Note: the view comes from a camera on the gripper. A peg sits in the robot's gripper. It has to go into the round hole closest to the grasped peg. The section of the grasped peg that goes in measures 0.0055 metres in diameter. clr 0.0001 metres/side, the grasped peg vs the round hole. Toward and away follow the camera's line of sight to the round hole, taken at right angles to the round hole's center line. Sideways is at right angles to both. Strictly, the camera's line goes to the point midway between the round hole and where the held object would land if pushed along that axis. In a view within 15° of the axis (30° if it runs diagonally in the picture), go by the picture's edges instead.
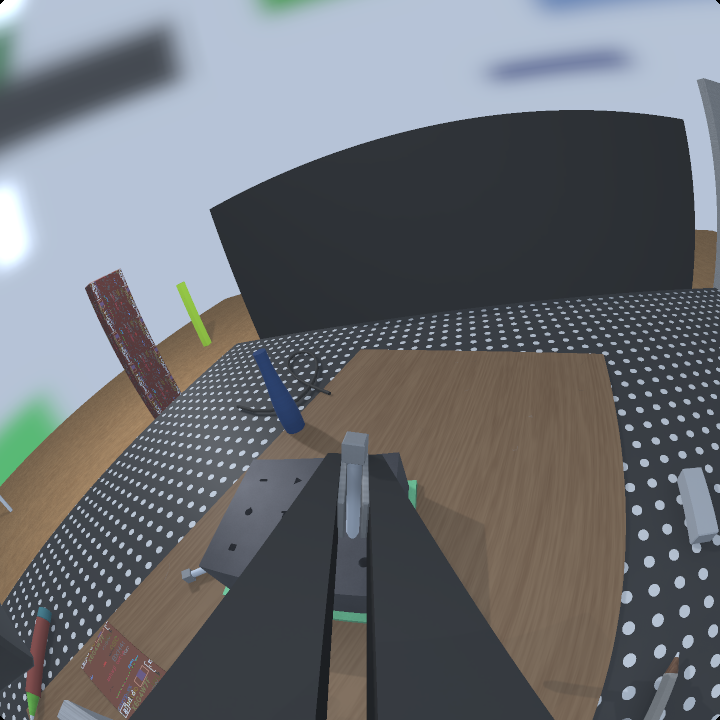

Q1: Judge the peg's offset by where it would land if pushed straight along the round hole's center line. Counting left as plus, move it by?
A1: 2.3 mm

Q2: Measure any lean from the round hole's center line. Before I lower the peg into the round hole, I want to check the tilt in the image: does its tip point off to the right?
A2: No

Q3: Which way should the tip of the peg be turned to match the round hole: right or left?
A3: Right

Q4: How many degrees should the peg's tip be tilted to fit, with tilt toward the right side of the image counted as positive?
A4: 20°

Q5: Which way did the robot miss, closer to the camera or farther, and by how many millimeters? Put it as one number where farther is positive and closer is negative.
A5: -1.3 mm
